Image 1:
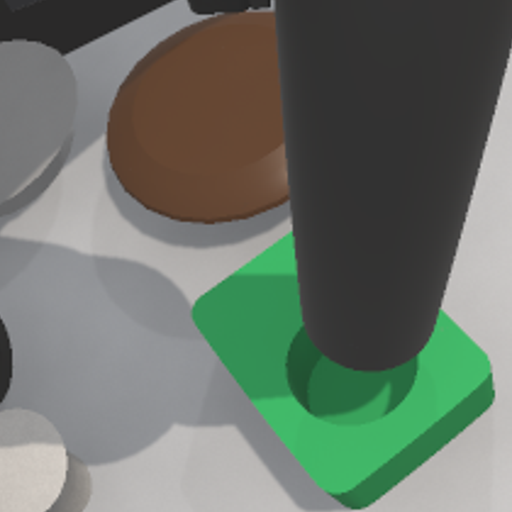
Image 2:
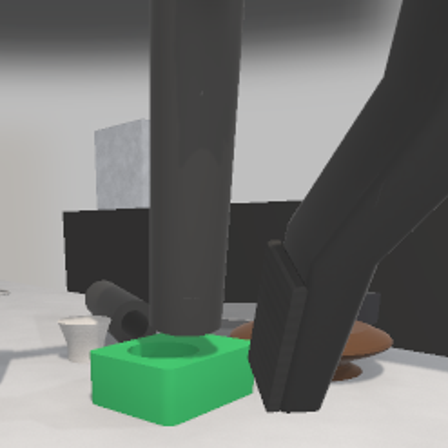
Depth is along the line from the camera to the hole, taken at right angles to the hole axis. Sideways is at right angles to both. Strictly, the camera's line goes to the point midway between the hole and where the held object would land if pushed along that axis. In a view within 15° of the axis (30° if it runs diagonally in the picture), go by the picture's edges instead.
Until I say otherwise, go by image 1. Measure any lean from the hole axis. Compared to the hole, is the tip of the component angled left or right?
Left.
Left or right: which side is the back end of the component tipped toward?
Right
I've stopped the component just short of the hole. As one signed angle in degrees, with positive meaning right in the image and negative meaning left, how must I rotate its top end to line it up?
-9.9°
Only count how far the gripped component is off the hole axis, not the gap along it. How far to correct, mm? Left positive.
10.1 mm
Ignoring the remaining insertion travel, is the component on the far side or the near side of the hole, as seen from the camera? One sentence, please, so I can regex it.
It is on the far side.
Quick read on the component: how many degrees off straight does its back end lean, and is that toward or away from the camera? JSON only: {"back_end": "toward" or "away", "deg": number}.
{"back_end": "toward", "deg": 6.3}
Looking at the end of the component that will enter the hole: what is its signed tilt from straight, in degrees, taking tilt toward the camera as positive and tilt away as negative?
-6.3°
